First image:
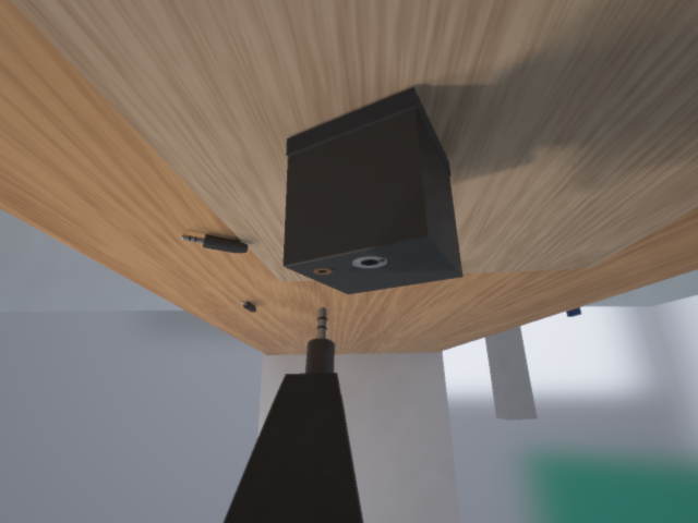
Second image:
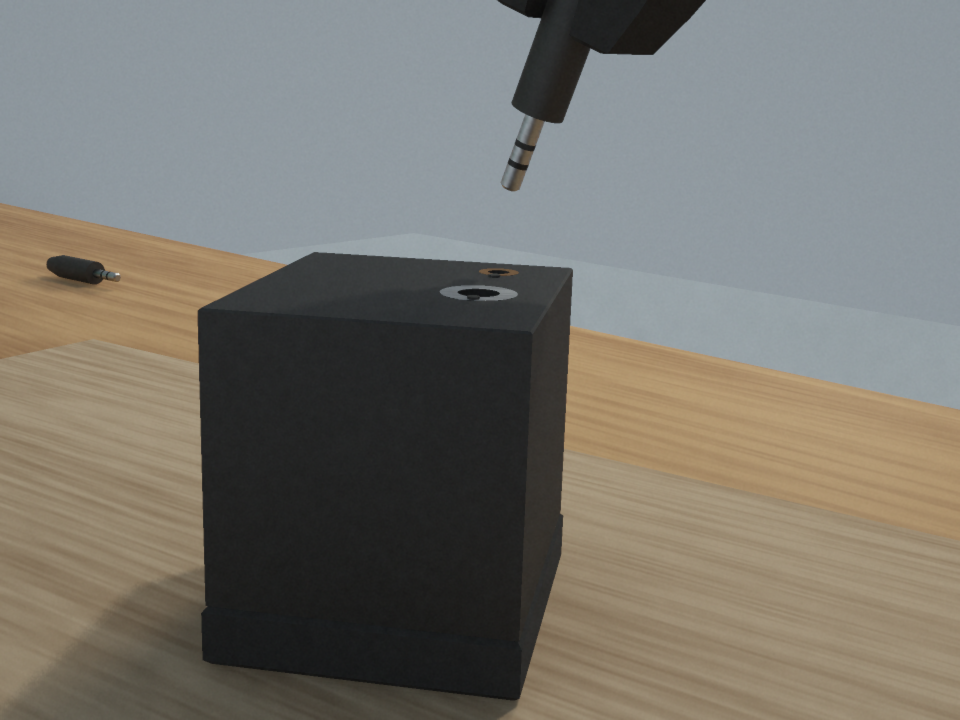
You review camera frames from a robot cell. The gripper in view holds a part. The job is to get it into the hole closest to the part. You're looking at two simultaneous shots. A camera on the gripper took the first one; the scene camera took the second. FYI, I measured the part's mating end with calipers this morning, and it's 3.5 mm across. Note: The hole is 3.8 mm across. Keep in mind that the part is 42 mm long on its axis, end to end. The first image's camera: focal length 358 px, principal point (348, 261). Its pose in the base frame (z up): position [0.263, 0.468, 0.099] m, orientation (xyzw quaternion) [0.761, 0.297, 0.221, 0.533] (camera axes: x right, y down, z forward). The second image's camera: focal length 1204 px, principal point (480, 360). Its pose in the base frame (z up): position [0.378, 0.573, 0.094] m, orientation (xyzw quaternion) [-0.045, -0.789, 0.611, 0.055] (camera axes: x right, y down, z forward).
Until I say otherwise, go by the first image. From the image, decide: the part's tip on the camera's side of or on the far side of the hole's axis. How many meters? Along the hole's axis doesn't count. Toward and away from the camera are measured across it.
0.0019 m to the camera's side
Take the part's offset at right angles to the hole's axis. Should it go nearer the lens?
No
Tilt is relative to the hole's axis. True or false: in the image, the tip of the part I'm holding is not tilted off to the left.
True
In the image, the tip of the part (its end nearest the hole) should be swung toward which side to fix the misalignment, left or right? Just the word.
left
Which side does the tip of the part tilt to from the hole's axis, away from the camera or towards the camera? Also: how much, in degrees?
21 degrees away
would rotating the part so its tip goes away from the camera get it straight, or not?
no
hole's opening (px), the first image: (322, 271)
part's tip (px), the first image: (323, 309)
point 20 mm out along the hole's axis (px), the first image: (322, 324)
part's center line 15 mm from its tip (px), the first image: (320, 347)
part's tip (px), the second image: (509, 188)
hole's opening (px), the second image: (498, 272)
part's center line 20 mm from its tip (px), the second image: (549, 77)
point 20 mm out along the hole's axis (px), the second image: (503, 156)
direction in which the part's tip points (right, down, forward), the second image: [-0.32, 0.84, 0.43]
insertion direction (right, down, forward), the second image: [-0.03, 0.97, 0.25]
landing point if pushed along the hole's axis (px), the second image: (506, 273)
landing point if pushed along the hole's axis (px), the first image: (323, 270)
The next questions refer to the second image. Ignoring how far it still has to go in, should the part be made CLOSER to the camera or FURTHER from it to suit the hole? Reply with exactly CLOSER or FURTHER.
FURTHER
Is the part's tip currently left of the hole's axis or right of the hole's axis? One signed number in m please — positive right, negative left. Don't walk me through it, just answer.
0.0013
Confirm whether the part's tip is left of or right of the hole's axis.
right
